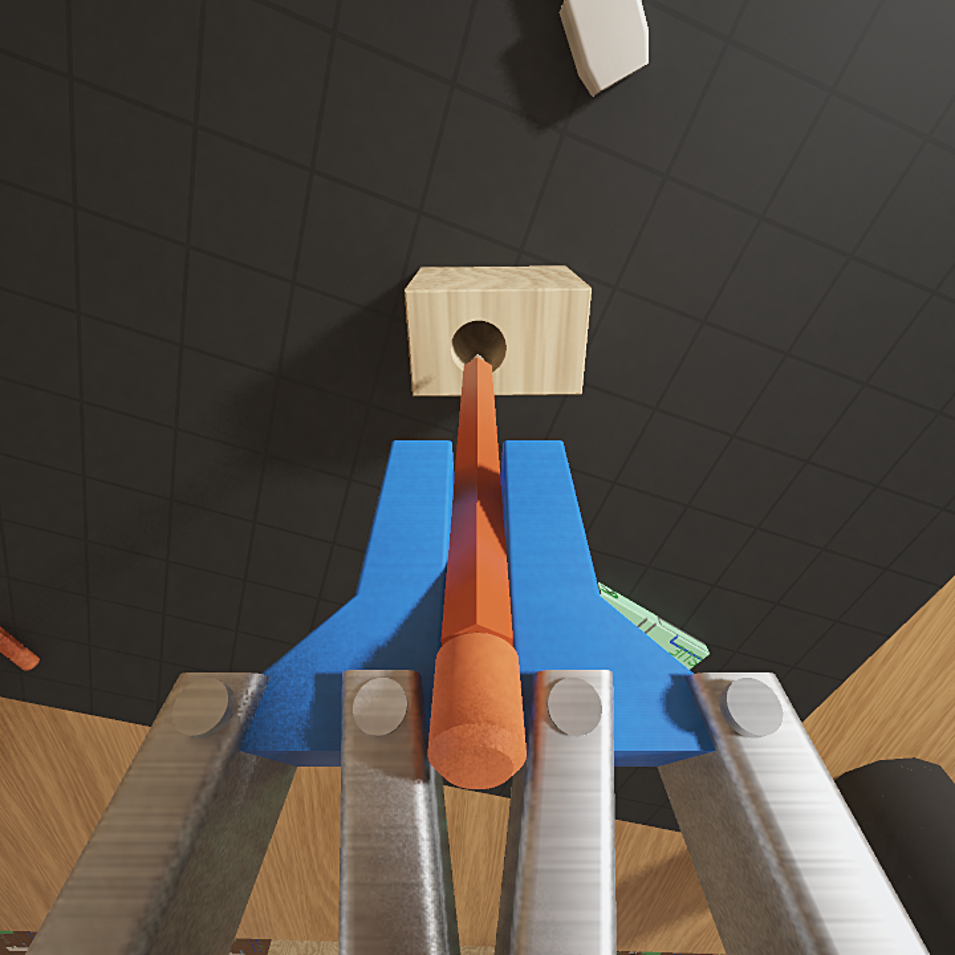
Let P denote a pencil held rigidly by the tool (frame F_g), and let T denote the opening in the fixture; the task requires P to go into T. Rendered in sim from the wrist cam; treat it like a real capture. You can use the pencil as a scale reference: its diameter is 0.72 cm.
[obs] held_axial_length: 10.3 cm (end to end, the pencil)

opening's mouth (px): (478, 348)
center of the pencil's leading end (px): (477, 356)
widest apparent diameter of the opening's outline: 56 px
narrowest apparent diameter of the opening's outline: 55 px
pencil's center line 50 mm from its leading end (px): (477, 443)
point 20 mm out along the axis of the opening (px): (478, 372)
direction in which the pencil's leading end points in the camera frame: [0.00, -0.49, 0.87]
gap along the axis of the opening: 7.2 mm
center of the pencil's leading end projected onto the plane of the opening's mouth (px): (477, 348)
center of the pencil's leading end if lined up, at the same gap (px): (478, 356)

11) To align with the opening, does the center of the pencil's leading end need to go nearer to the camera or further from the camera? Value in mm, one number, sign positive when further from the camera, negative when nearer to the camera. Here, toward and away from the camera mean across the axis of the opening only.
0.2
